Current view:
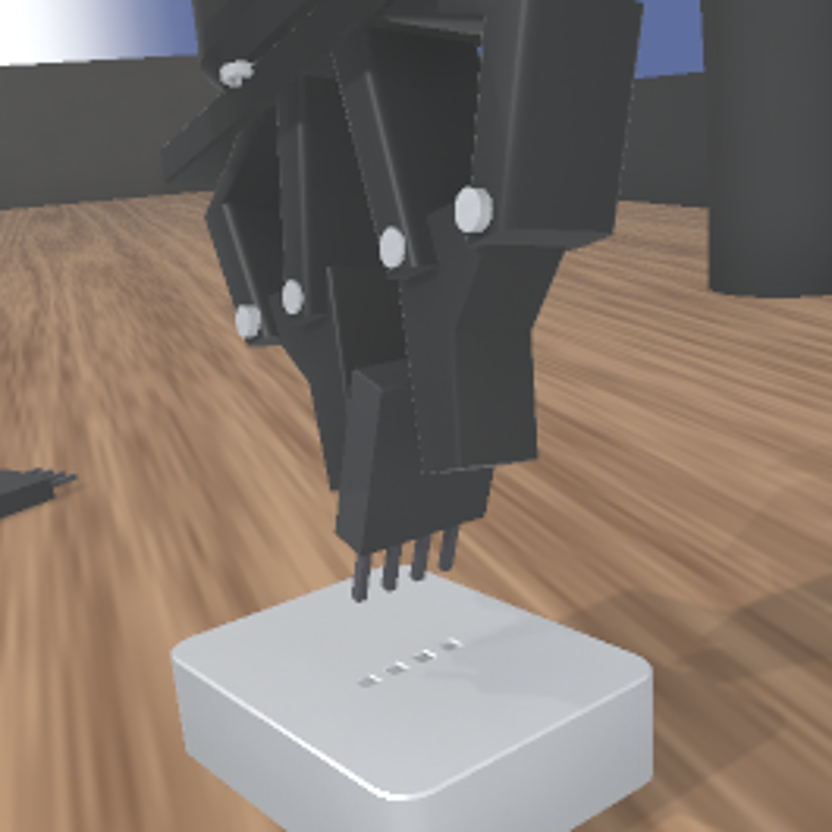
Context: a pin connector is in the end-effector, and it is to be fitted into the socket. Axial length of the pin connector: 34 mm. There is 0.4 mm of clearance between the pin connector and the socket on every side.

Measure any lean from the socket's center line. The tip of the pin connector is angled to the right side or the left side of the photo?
It is angled to the left side.
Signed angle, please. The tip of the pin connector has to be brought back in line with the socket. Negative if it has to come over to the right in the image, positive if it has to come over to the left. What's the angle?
-11°
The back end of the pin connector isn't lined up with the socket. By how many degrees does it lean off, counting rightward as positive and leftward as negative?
+11°
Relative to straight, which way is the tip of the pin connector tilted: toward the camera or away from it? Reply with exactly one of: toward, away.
away
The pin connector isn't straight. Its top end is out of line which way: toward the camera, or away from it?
toward
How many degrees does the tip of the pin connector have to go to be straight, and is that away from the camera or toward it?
14°, toward the camera
